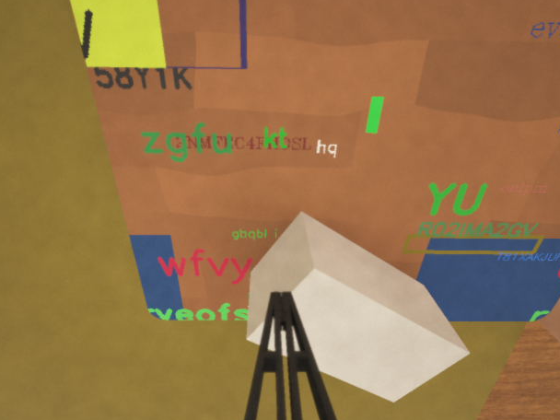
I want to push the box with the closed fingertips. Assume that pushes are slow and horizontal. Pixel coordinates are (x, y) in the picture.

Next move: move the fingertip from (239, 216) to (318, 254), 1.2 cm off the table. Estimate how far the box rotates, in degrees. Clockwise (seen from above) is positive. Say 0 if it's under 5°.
11
